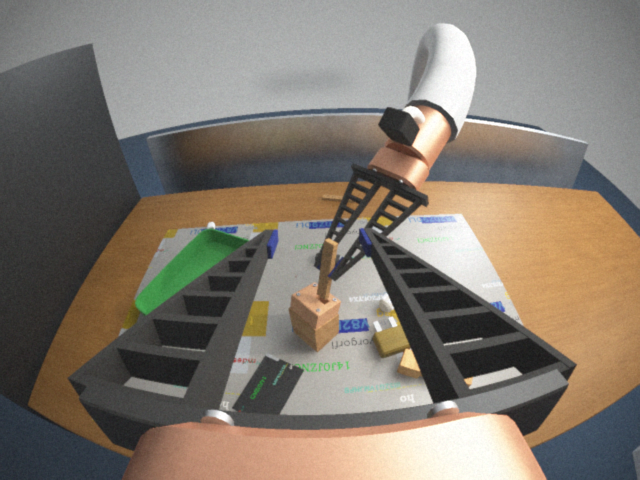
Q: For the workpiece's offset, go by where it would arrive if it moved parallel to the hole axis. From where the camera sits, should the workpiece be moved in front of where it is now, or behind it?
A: behind
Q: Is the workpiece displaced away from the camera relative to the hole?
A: No
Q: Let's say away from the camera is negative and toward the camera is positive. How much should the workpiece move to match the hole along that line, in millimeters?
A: -3.0 mm
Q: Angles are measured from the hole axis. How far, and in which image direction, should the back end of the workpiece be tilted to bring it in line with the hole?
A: 2° to the right
